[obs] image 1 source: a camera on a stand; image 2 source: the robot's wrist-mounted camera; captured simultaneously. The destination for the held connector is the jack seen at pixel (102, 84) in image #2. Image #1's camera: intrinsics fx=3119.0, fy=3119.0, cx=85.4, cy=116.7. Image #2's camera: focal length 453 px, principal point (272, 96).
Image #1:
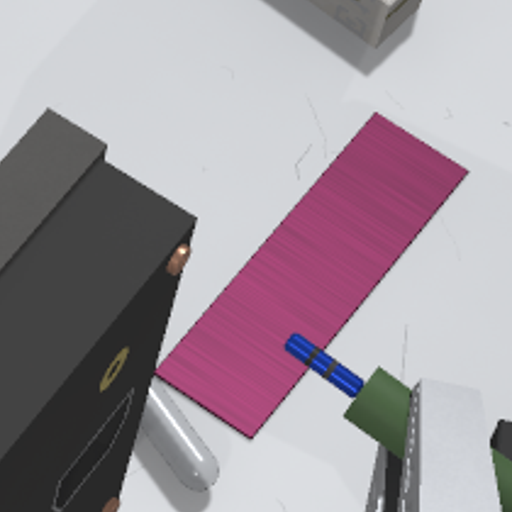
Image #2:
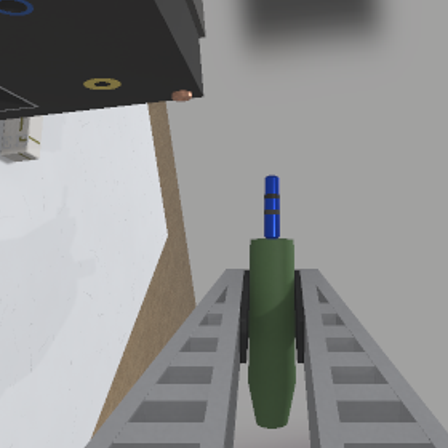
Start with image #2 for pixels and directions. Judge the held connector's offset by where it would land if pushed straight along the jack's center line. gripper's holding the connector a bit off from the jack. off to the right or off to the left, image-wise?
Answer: to the right
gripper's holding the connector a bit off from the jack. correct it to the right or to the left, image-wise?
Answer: to the left
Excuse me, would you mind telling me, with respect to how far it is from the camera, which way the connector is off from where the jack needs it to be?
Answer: Too near the camera
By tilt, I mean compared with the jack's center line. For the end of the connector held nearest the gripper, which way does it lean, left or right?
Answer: left
